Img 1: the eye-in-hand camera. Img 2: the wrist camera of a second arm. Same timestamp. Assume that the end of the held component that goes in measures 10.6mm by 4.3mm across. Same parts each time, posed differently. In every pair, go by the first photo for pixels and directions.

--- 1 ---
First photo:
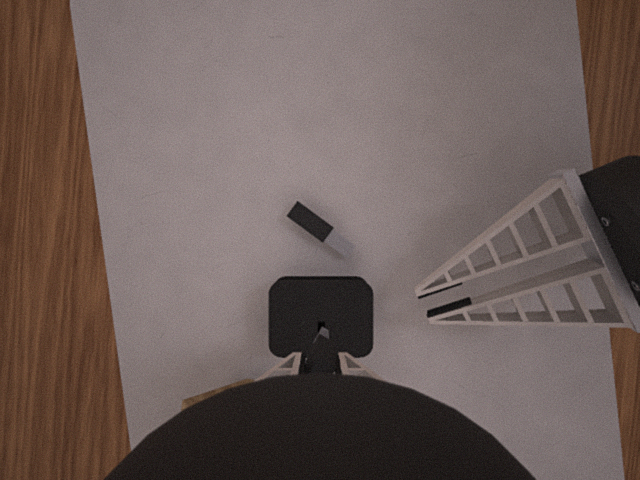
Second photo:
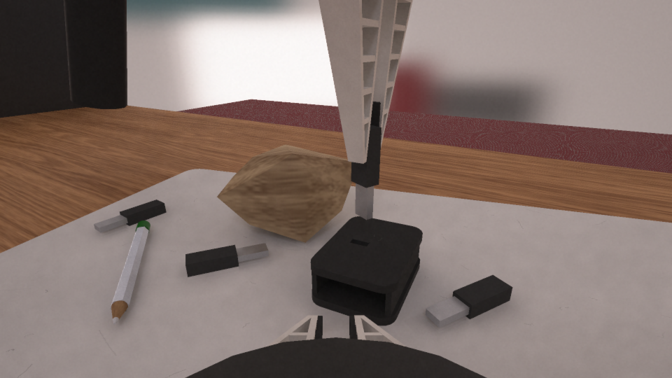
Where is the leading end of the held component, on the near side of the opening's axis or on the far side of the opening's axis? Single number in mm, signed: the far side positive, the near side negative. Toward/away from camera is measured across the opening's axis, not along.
-2.1
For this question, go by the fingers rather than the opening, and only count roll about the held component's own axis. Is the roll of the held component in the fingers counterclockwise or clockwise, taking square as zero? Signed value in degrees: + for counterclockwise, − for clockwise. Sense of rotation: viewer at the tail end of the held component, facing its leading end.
-29
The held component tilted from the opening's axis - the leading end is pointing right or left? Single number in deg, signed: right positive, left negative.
1
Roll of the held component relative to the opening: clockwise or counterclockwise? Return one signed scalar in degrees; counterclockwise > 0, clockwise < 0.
-29

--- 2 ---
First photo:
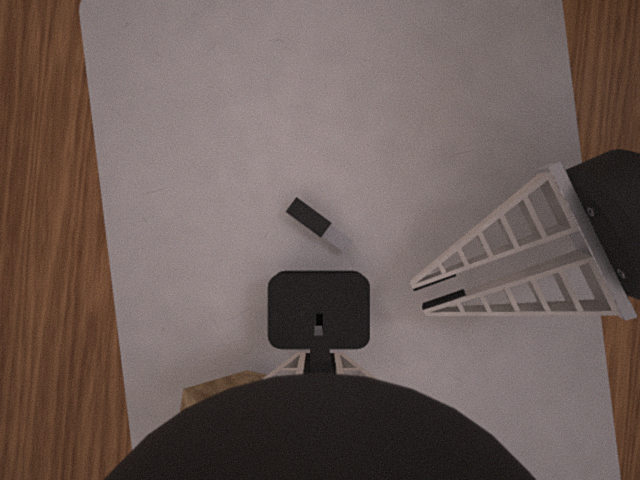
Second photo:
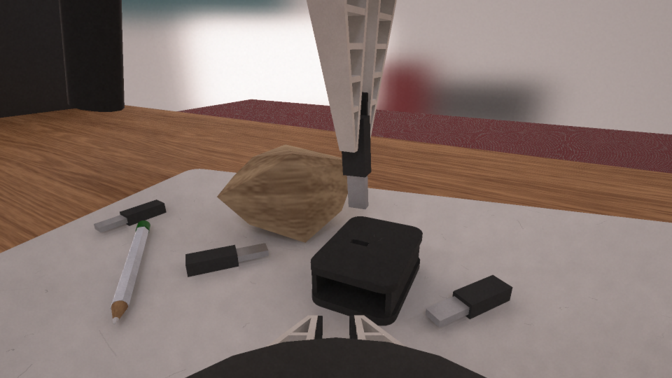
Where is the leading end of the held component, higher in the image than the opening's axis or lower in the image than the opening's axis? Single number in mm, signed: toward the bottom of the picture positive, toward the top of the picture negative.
1.4
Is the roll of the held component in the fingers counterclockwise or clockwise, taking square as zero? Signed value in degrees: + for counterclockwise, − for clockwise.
0
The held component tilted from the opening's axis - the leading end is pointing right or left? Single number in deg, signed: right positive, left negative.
-1
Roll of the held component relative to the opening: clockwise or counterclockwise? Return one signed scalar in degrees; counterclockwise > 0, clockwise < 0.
0

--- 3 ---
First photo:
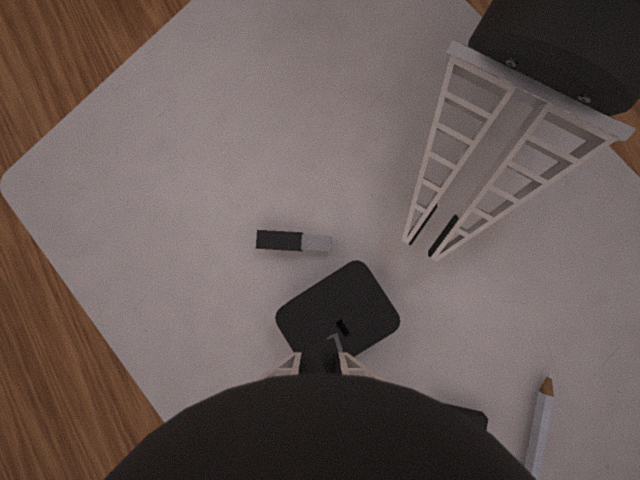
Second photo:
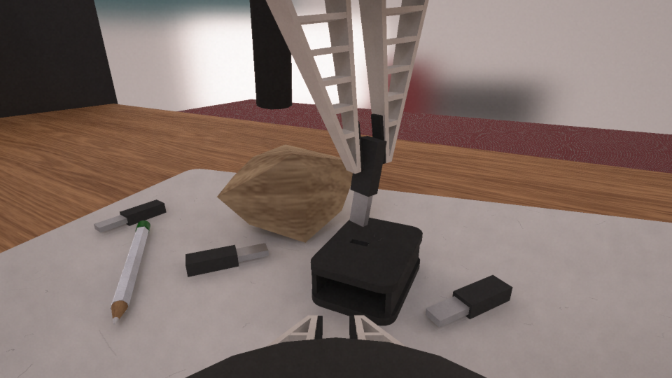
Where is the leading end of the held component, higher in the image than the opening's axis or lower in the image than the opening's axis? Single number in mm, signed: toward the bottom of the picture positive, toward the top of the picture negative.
6.1
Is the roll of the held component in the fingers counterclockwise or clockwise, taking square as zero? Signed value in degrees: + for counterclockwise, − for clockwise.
18
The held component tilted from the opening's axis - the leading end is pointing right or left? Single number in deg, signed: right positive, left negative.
8
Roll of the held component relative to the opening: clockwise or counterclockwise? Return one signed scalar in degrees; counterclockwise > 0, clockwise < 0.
-15
